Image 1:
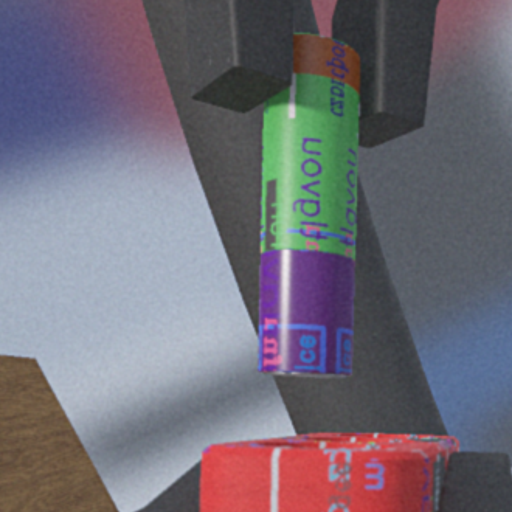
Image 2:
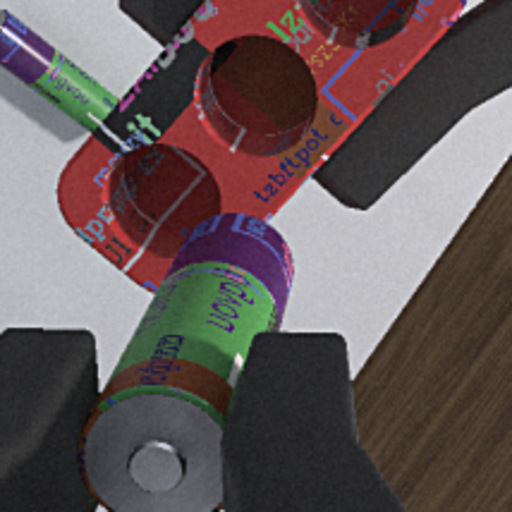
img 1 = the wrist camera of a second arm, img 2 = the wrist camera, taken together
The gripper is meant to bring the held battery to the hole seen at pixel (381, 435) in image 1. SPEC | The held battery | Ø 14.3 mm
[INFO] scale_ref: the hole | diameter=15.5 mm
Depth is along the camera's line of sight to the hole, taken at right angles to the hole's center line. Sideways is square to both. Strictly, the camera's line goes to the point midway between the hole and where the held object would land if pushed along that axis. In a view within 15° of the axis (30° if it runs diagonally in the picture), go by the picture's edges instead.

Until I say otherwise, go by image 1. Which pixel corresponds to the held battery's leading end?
(305, 375)
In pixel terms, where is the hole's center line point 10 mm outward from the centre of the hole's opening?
(383, 373)
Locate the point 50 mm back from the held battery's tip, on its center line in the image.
(313, 52)
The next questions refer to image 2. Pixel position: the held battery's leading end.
(236, 267)
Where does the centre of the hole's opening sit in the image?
(161, 202)
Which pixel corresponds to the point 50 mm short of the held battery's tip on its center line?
(158, 462)
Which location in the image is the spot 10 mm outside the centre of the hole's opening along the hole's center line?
(146, 225)
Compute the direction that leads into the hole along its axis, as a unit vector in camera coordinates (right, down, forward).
[0.01, -0.35, 0.94]
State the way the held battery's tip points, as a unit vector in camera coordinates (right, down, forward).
[0.01, -0.35, 0.94]
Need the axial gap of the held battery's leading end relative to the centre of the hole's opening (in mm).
9 mm
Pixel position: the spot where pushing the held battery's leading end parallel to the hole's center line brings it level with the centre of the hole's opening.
(246, 243)
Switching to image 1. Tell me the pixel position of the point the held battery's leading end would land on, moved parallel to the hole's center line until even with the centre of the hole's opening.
(304, 434)
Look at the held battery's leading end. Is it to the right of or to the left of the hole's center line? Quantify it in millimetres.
Left, 12 mm
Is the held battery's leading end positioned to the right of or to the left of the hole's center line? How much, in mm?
Left, 12 mm
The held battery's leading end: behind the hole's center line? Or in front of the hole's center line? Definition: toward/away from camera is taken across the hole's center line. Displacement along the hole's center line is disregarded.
In front
